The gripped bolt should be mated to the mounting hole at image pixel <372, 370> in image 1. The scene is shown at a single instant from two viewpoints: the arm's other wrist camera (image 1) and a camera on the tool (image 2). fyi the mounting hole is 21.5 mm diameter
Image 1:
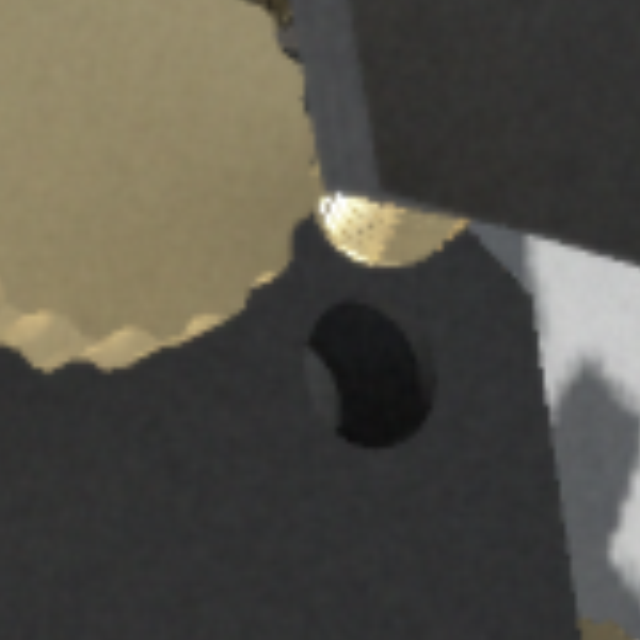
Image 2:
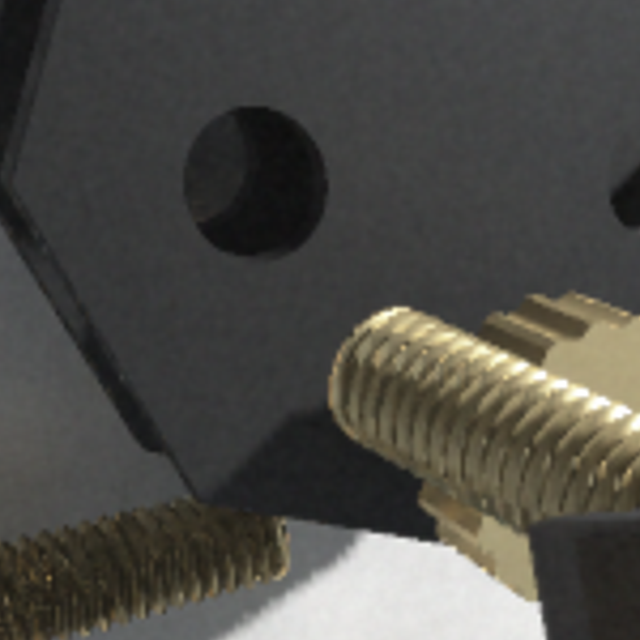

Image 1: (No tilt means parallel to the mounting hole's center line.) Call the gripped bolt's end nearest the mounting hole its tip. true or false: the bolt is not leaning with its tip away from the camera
false
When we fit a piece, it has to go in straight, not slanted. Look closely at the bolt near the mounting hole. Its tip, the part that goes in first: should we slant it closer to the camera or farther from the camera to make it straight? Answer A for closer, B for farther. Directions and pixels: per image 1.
A
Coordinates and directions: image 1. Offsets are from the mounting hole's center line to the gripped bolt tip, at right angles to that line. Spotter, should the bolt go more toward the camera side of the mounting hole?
No
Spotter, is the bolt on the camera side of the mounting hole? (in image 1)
Yes
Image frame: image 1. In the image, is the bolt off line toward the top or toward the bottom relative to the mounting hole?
Toward the top
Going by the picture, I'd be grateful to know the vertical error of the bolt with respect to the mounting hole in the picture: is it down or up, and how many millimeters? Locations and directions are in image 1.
Up, 20.7 mm
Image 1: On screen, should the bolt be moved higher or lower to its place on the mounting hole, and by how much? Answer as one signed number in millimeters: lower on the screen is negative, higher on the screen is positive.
-20.7 mm
